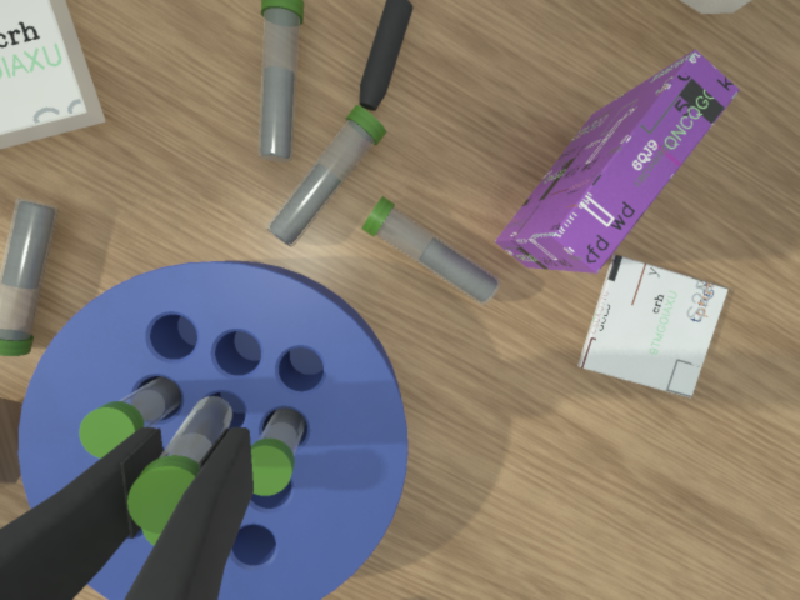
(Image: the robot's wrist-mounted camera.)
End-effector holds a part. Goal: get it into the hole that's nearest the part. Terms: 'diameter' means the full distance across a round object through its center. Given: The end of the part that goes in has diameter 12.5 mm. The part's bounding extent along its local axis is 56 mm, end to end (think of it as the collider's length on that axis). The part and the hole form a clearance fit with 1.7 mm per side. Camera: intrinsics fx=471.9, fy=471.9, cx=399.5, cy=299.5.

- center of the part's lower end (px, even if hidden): [212, 414]
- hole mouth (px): [221, 415]
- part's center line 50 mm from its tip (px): [173, 486]
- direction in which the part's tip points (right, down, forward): [-0.21, -0.09, 0.97]
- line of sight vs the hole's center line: 25°
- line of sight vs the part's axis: 20°
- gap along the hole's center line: 9.8 mm
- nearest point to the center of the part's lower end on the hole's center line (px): [212, 425]
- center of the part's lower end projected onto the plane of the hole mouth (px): [222, 404]
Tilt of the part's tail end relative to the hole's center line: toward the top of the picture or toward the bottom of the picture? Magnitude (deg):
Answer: 0°
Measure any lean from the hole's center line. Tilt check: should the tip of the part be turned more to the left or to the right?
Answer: right
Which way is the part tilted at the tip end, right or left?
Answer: Left
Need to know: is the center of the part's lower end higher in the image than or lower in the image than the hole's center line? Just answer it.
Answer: higher
